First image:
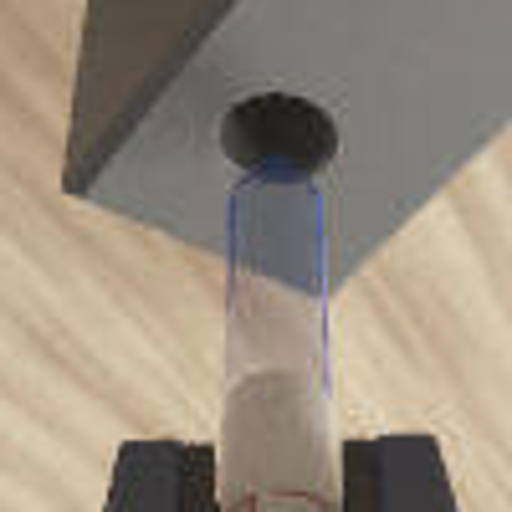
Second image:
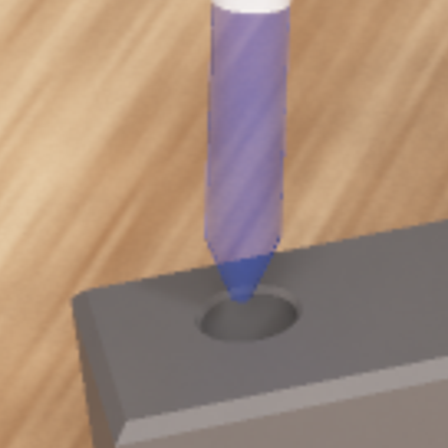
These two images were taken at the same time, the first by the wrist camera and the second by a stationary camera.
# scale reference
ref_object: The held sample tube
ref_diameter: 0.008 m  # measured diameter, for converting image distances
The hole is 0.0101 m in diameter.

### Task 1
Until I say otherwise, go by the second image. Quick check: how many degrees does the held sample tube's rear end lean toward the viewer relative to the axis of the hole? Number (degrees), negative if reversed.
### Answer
-7
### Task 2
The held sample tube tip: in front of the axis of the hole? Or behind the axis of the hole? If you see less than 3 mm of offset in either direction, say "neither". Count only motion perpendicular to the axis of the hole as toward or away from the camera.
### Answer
neither
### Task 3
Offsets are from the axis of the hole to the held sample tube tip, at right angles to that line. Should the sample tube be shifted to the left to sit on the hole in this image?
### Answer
No
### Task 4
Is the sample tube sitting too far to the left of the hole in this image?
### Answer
Yes
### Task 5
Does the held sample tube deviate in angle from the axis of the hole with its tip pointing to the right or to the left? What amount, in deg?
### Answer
9° left
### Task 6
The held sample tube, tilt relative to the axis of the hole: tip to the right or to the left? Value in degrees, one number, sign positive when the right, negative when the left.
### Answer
-9
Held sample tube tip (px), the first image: [274, 163]
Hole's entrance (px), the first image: [274, 140]
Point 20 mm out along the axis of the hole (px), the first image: [275, 305]
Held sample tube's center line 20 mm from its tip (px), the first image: [276, 297]
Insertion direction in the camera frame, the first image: [-0.07, -0.85, 0.52]
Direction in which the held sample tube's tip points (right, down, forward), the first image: [-0.09, -0.73, 0.67]
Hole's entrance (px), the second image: [248, 313]
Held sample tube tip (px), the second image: [240, 298]
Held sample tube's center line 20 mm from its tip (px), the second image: [246, 123]
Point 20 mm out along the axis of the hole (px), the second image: [227, 151]
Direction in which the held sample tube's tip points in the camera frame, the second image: [-0.07, 0.94, 0.34]
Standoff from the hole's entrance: 2.3 mm
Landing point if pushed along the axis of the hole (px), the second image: [242, 316]
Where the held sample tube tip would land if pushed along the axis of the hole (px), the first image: [274, 146]
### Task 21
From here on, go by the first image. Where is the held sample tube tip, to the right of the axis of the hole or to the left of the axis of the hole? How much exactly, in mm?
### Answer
0.0 mm
